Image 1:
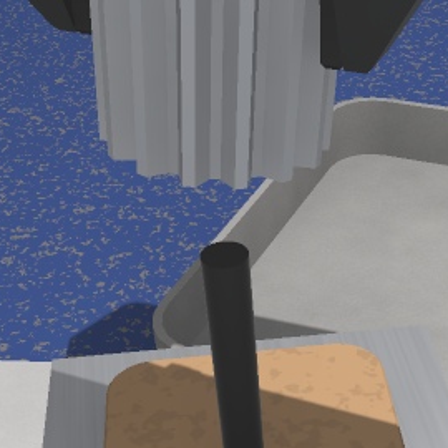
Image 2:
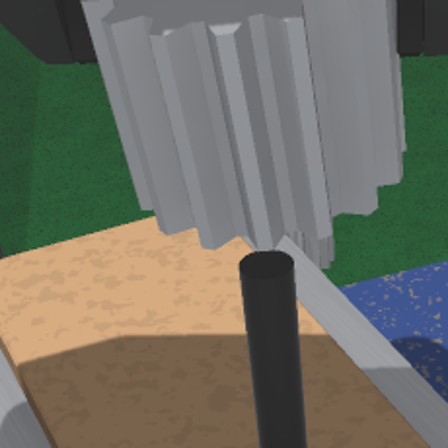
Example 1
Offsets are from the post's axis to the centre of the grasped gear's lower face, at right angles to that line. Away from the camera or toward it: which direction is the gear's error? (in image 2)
Toward the camera.

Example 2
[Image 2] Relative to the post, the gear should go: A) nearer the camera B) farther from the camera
B

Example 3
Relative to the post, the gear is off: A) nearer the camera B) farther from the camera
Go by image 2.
A

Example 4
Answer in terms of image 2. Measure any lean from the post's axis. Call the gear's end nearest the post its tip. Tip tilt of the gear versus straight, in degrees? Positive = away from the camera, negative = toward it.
+5°

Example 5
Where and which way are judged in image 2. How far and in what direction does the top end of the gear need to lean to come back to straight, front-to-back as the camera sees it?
5° away from the camera

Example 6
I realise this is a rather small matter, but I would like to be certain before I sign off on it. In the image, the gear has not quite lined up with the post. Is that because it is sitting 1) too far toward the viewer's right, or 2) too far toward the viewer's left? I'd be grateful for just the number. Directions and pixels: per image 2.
1

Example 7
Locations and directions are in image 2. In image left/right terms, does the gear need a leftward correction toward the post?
Yes

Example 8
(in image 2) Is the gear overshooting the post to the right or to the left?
right

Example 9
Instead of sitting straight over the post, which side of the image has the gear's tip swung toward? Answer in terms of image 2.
Right
